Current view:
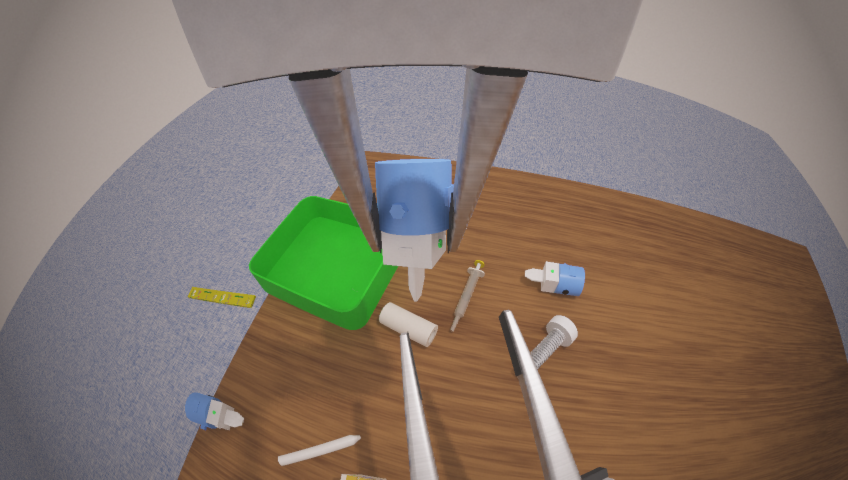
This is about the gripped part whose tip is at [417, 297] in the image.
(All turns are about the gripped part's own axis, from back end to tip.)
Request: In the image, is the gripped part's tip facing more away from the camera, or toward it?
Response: Away

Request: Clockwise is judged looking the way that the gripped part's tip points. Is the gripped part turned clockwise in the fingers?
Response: Yes
